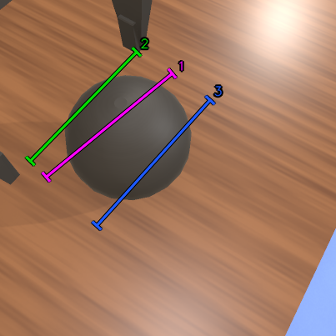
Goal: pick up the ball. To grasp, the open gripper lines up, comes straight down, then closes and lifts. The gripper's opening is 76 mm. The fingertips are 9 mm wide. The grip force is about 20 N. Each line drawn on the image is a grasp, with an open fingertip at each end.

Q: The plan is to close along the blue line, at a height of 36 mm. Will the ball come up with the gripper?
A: No.
